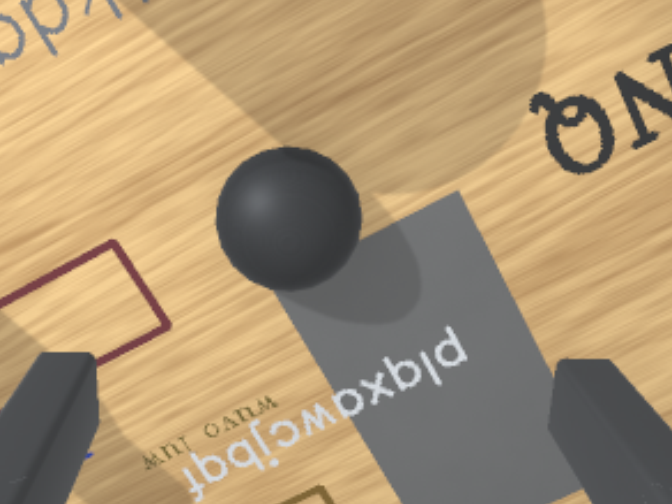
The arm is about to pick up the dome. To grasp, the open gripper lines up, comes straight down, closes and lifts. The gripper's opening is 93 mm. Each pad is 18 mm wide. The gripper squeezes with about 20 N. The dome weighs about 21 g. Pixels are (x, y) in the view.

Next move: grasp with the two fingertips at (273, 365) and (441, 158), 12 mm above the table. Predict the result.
A finger catches its edge, and pushes it aside.
